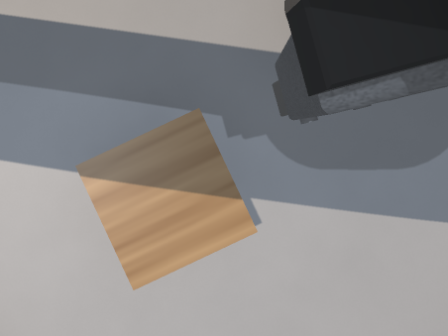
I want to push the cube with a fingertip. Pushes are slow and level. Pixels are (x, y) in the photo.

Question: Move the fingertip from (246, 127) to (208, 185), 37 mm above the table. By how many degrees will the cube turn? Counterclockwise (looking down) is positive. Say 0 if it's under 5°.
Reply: -12
